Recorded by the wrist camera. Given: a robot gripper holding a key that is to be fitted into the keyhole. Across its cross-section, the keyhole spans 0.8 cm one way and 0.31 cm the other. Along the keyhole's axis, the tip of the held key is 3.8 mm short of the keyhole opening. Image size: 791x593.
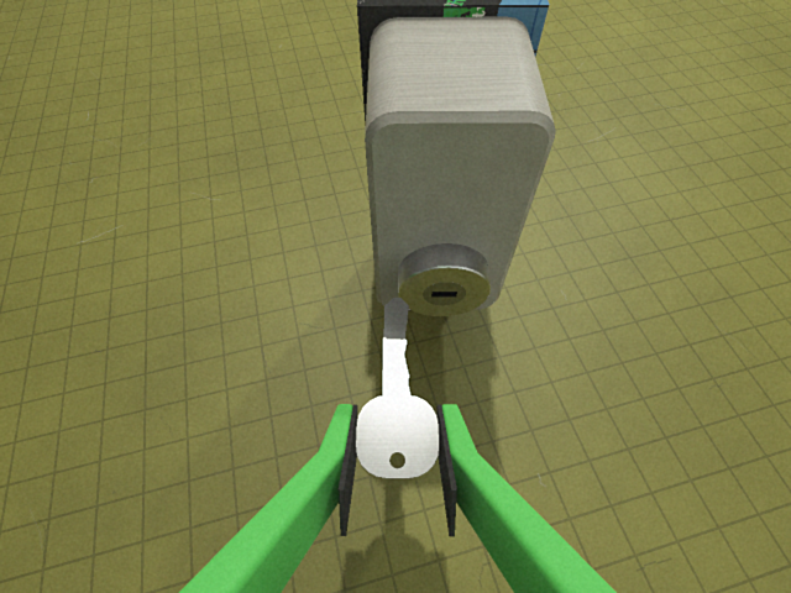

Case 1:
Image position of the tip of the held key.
x=397, y=300
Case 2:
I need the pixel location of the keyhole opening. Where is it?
x=444, y=294
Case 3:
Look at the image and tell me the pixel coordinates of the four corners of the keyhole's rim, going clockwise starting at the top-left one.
x=431, y=291, x=457, y=291, x=456, y=296, x=431, y=296
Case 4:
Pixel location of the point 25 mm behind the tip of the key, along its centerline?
x=397, y=375
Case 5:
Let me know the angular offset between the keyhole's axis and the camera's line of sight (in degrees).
57.4
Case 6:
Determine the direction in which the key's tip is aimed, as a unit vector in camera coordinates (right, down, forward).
[0.00, -0.85, 0.53]
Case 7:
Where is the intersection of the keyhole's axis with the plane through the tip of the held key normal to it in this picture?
x=444, y=304
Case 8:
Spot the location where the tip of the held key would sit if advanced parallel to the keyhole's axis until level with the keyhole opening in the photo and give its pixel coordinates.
x=397, y=289
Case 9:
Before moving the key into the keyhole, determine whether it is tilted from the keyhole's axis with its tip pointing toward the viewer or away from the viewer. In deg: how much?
0.2° away
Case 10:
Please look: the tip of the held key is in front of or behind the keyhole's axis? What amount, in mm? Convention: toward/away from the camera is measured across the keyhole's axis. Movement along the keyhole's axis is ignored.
3.4 mm in front
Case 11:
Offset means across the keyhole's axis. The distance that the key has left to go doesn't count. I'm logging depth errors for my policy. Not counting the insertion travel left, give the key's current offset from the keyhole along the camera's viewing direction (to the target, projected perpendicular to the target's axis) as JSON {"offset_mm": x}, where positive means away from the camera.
{"offset_mm": -3.4}
